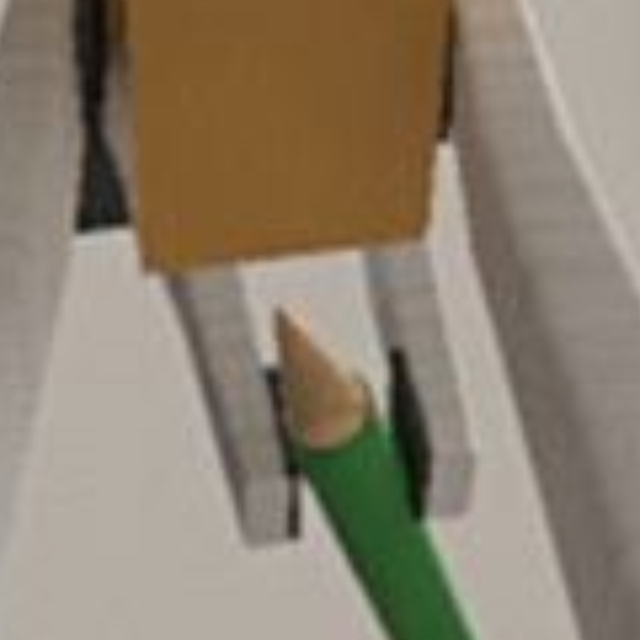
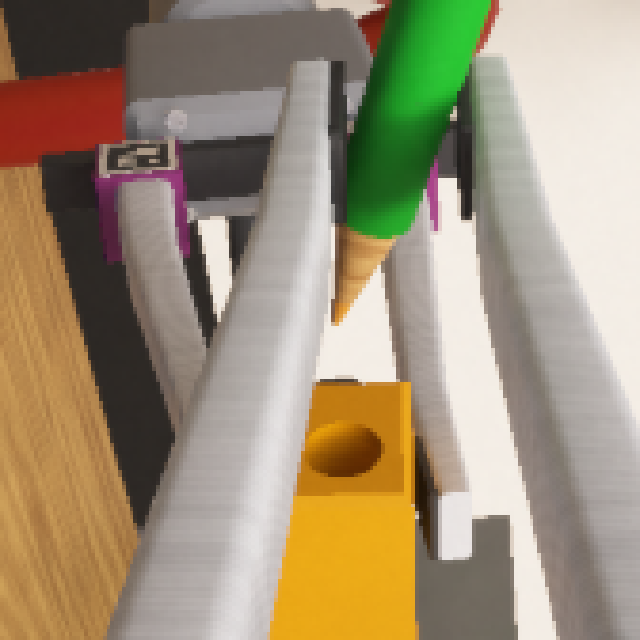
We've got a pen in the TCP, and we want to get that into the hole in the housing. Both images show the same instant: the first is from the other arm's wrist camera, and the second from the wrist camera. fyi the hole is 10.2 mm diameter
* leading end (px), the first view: (278, 310)
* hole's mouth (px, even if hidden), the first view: (280, 138)
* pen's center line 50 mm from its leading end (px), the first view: (387, 544)
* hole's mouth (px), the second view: (342, 449)
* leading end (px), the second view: (335, 323)
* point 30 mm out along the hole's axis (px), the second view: (331, 267)
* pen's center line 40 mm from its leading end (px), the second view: (422, 59)
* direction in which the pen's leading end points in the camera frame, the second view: [-0.24, 0.75, 0.62]
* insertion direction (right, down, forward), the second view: [0.03, 0.83, 0.55]
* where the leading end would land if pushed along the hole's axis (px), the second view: (343, 448)
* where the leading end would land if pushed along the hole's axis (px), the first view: (281, 139)
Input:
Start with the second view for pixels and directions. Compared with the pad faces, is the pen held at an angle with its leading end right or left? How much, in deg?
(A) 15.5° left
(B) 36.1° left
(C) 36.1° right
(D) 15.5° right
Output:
A
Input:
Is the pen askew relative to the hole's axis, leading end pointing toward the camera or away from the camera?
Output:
away
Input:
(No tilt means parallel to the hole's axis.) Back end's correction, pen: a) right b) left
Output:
b
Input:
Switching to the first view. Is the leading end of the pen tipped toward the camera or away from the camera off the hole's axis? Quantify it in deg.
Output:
toward, 8.6°
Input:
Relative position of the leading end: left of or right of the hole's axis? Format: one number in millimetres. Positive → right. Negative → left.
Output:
+0.1
